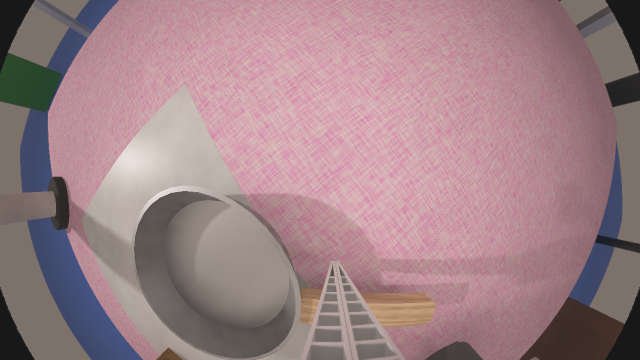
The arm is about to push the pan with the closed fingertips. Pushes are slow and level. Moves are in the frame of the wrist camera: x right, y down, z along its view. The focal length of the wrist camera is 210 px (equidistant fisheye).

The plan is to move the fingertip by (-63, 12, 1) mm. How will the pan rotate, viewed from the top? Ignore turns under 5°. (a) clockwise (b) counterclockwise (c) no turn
c

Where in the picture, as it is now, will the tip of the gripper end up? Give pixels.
(248, 277)

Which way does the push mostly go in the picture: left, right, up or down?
left

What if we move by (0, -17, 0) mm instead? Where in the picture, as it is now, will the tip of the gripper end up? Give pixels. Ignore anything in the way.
(335, 243)
